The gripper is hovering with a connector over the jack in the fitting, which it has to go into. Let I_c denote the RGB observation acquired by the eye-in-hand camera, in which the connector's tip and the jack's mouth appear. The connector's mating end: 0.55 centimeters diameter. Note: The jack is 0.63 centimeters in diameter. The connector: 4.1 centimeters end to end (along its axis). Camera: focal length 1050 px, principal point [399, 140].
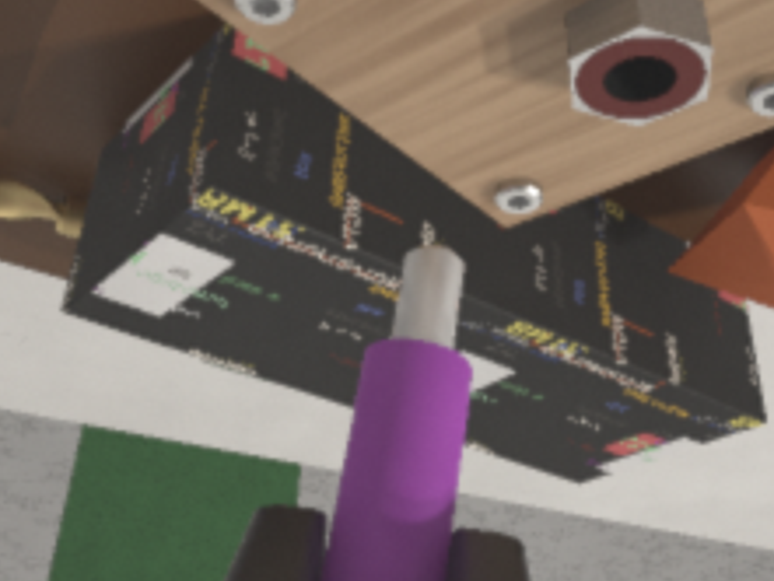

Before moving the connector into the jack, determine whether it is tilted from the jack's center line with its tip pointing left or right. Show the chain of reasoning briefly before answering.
Tip at [435, 255]
20 mm back along its center line: [401, 464]
If it were straight, that would be at [431, 468]
The difference has a component of 28.9 px left
At about 12.15 px/mm, that's 28.9 / 12.15 = 2.4 mm
Its back end leans asin(2.4 / 20) = 7° that way, so its tip points right
So: Right
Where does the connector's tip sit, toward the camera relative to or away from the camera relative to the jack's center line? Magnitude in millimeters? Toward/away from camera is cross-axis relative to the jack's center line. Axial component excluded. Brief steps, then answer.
Tip at [435, 255], jack at [639, 79]
Gap along the axis ≈ 9.0 mm
Pushed straight in, it lands at [437, 176]
Its miss has a component of 86.9 px away from the camera
Scale that way ≈ 6.53 px/mm
Offset = 86.9 / 6.53 = 13.3 mm
So: Away, 13.3 mm
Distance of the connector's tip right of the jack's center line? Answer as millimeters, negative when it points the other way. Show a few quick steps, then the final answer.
Tip at [435, 255], jack at [639, 79]
Gap along the axis ≈ 9.0 mm
Pushed straight in, it lands at [437, 176]
Its miss has a component of 205.8 px left
Scale that way ≈ 10.96 px/mm
Offset = 205.8 / 10.96 = 18.8 mm
So: -18.8
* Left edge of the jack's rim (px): [602, 81]
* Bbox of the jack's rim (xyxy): [602, 55, 677, 102]
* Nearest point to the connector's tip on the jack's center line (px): [650, 164]
